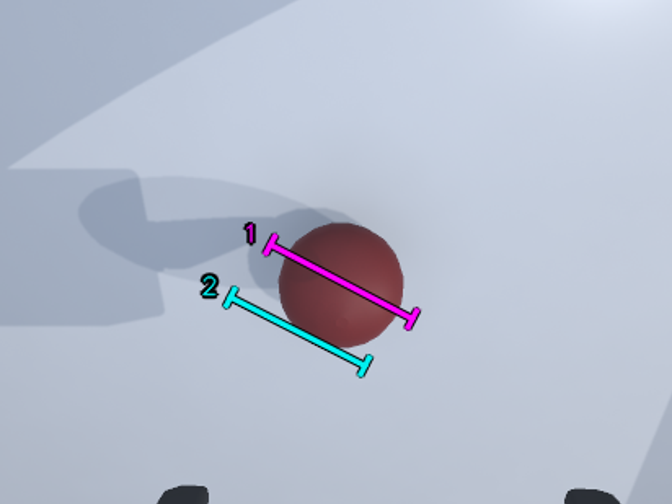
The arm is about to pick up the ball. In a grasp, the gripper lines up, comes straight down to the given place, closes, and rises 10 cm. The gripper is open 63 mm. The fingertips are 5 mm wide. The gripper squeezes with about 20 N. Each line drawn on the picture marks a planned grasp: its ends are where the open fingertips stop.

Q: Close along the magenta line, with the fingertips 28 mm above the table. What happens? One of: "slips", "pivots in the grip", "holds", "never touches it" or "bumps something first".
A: holds
